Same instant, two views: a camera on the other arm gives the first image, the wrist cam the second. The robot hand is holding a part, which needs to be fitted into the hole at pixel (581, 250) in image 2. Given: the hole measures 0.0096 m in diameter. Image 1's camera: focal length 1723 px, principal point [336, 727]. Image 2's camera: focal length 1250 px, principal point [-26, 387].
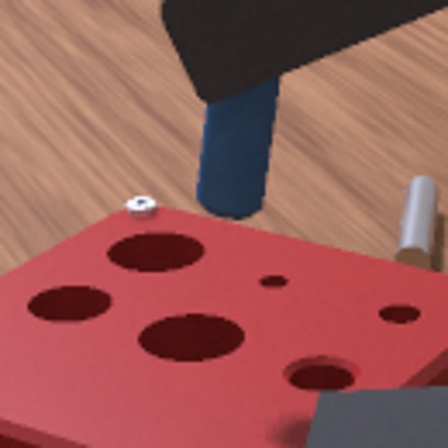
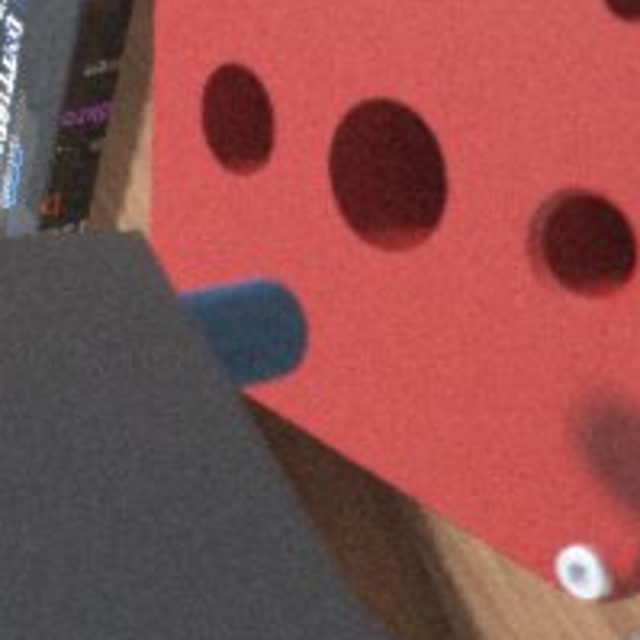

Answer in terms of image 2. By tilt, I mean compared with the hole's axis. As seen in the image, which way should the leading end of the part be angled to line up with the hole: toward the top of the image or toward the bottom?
top
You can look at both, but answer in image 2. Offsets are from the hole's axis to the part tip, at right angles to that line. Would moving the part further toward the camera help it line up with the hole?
Yes
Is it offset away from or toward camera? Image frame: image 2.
Away
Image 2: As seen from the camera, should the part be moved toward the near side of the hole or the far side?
near
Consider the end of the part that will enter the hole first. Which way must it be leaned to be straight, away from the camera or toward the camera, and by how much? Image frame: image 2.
Toward the camera, 10°
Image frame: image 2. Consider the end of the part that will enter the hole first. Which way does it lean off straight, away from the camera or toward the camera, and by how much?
Away from the camera, 10°
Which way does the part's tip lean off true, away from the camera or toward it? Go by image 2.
Away
